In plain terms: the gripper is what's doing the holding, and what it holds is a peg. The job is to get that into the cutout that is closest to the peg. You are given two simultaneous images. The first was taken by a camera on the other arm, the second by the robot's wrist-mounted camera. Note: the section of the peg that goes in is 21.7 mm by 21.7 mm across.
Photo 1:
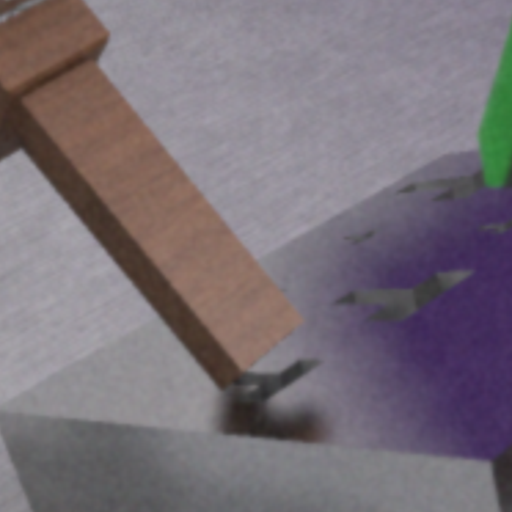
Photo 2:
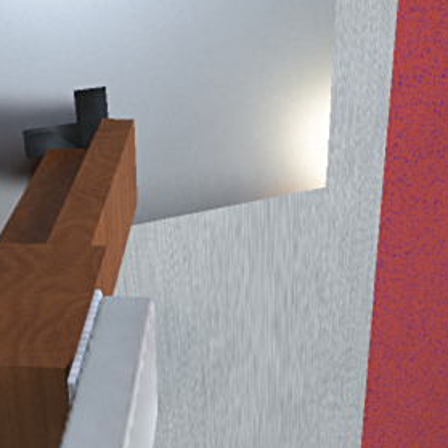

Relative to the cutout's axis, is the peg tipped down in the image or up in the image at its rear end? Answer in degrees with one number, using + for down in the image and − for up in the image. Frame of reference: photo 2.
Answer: +7
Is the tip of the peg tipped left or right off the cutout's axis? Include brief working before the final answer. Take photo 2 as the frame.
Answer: Tip at (92, 161)
50 mm back along its center line: (52, 257)
If it were straight, that would be at (176, 221)
The difference has a component of 115.4 px left
At about 4.81 px/mm, that's 115.4 / 4.81 = 24.0 mm
Its rear end leans asin(24.0 / 50) = 29° that way, so its tip points right
=> Right
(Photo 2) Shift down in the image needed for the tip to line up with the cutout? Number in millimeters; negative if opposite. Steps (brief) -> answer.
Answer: Tip at (92, 161), cutout at (67, 138)
Gap along the axis ≈ 5.7 mm
Pushed straight in, it lands at (85, 156)
Its miss has a component of 19.7 px down in the image
Scale that way ≈ 3.96 px/mm
Offset = 19.7 / 3.96 = 5.0 mm
=> -5.0
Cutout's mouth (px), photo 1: (260, 379)
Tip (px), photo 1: (251, 366)
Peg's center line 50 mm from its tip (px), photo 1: (107, 190)
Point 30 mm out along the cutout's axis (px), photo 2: (109, 167)
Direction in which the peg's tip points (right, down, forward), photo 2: [0.07, -0.59, 0.81]
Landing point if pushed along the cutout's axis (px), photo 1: (258, 389)
